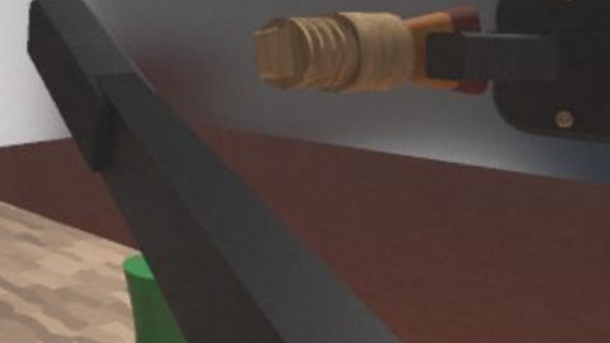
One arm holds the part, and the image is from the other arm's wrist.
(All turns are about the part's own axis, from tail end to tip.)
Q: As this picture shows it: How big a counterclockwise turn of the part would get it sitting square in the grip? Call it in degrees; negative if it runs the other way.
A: -9
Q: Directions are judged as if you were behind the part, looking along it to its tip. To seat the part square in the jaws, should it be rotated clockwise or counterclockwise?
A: Counterclockwise
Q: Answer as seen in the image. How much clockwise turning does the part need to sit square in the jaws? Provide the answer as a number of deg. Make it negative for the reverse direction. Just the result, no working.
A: 9
